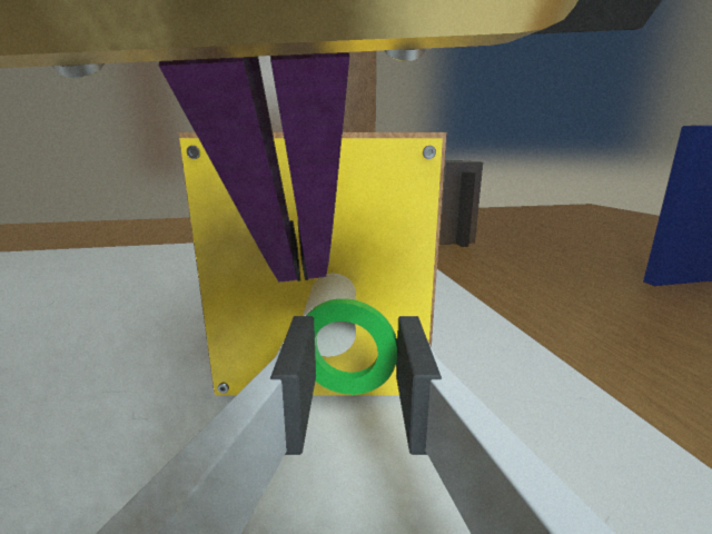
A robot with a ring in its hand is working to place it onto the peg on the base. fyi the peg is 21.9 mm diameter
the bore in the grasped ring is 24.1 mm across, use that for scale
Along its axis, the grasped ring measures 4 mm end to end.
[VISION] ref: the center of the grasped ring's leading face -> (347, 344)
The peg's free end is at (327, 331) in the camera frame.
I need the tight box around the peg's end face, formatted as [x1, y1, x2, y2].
[299, 305, 355, 356]
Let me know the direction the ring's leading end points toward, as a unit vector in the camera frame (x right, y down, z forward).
[0.19, -0.32, 0.93]
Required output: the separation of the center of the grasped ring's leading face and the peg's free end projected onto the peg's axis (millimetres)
4
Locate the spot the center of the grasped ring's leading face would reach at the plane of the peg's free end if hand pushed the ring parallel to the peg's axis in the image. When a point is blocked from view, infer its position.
(347, 339)
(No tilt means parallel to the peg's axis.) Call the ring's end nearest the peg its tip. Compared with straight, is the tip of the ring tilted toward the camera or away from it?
The tip is tilted 2° toward the camera.
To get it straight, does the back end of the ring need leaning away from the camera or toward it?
Toward the camera
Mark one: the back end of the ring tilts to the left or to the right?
left
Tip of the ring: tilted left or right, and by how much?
Right by 11°
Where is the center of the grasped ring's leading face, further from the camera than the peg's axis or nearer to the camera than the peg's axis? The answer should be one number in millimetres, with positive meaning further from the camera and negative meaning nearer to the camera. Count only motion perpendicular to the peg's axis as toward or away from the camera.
3
